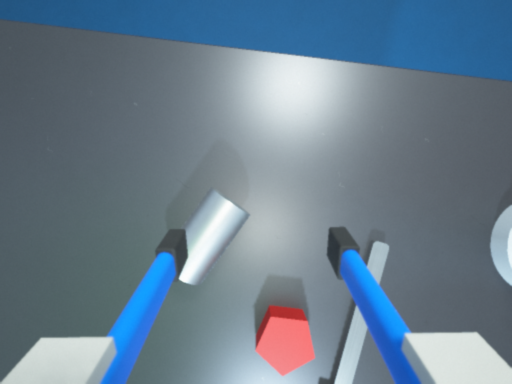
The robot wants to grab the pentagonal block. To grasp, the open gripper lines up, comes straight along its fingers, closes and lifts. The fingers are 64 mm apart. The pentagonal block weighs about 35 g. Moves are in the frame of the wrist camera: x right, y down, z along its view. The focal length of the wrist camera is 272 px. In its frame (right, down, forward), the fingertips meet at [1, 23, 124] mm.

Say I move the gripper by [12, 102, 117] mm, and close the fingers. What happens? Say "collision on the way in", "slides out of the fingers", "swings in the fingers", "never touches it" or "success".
collision on the way in

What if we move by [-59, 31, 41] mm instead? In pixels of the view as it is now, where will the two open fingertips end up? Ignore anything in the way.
[107, 281] and [212, 280]

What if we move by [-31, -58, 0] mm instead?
[119, 116] and [259, 114]

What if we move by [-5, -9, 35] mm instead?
[194, 217] and [303, 215]

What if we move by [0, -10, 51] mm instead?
[207, 213] and [306, 212]

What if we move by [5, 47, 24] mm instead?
[207, 321] and [325, 319]

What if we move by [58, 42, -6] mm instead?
[317, 343] and [465, 341]

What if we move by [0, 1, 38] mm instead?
[203, 233] and [310, 232]

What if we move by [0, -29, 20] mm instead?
[196, 181] and [317, 179]
